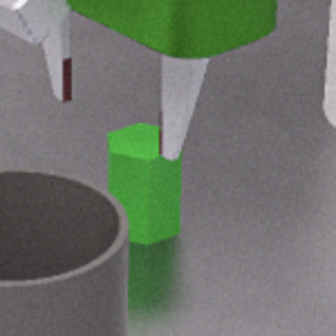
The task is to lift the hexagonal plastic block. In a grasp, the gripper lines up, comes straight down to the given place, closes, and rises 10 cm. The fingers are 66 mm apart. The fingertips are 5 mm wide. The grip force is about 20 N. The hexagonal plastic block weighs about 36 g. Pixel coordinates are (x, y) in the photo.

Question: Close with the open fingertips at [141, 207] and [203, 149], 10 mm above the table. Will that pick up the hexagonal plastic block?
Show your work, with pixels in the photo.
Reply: Way in: a finger hits the hexagonal plastic block at [145, 143].
Answer: No.
